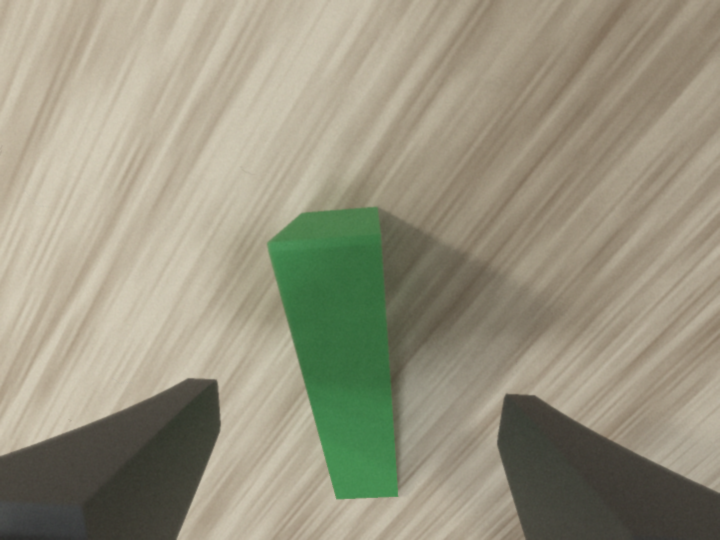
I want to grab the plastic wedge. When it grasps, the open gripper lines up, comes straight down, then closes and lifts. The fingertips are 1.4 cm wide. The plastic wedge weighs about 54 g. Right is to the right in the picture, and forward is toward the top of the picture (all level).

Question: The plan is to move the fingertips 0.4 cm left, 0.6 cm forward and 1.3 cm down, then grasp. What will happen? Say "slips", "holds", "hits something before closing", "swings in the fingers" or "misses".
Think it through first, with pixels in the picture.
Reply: Open fingertips: (221, 356) and (473, 368)
Their height above the table: 2.7 cm
Way in: clear.
The fingers overlap it by 0.5 cm from their tips.
Width at the pads: 2.4 cm
Once gripped, the pads press on it about 10° from head-on.
Weight: about 54 g
Center of mass: (348, 344), 0.2 cm horizontally from the middle of where it's gripped
The pads can hold that.
Answer: holds
